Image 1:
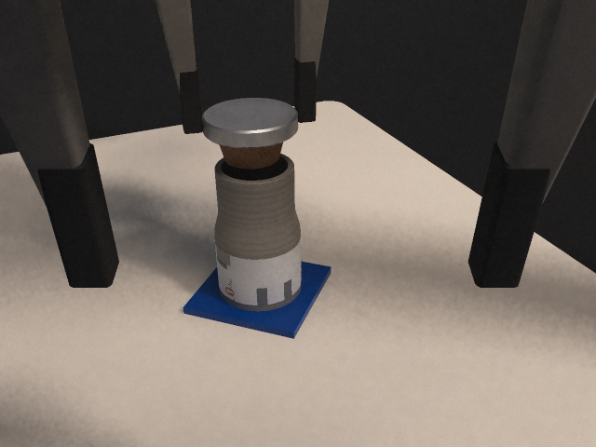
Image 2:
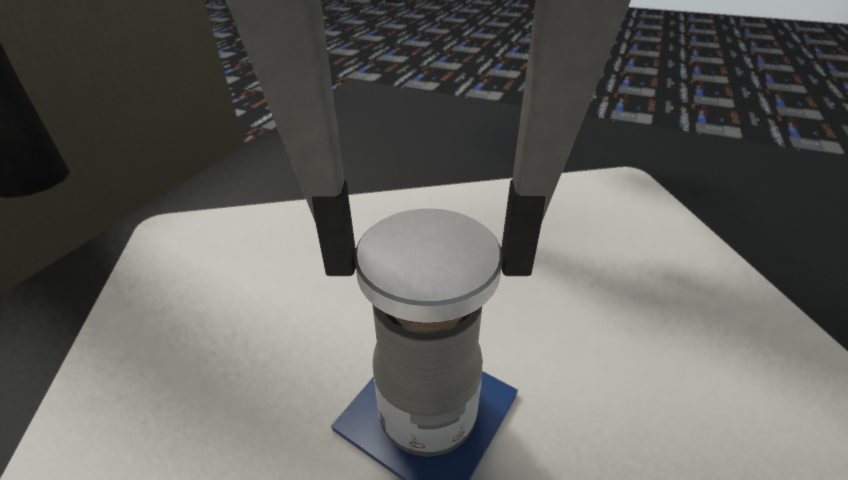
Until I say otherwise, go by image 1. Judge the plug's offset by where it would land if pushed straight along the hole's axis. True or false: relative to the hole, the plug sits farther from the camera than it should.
True
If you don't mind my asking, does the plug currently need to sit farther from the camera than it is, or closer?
closer
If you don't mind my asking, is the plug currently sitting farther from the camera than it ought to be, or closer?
farther
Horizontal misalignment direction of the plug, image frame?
left
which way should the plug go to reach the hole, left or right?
right
